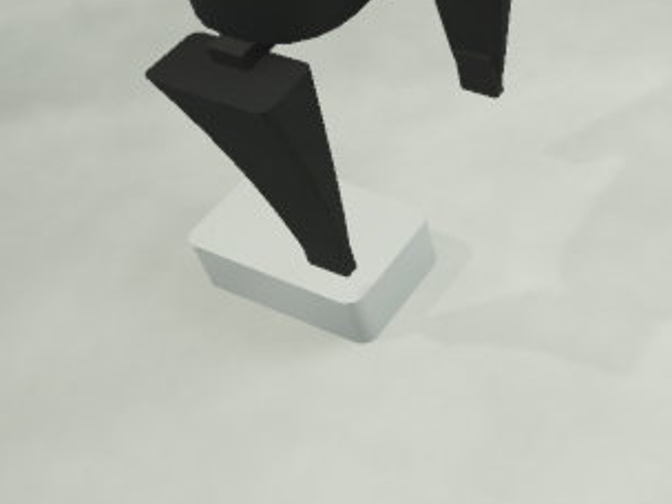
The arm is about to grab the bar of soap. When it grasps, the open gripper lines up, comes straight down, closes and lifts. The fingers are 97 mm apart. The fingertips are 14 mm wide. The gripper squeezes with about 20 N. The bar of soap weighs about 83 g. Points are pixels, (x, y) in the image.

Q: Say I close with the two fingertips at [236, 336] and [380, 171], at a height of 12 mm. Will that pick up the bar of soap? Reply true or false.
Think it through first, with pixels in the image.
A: Way in: clear.
The fingers overlap it by 12 mm from their tips.
Width at the pads: 52 mm
Once gripped, the pads press on it head-on.
Weight: about 83 g
Center of mass: [315, 247], 1 mm horizontally from the middle of where it's gripped
The pads can hold that.
Answer: true
